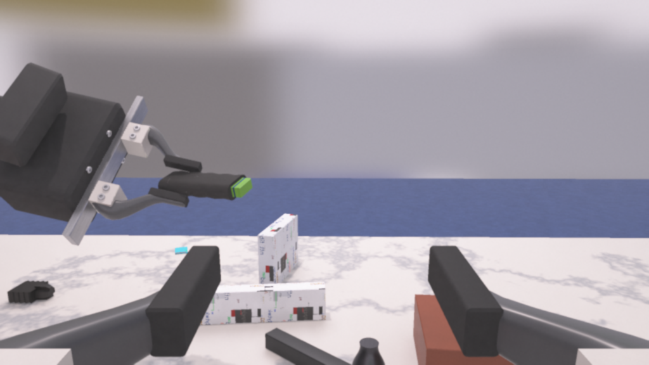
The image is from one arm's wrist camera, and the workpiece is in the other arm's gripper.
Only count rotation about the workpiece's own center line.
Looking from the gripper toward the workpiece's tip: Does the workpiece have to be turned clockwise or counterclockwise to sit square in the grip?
clockwise
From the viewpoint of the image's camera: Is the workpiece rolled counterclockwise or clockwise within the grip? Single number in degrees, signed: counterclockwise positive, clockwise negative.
-32
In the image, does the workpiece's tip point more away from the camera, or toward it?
toward
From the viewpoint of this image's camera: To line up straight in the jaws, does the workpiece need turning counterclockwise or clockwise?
counterclockwise
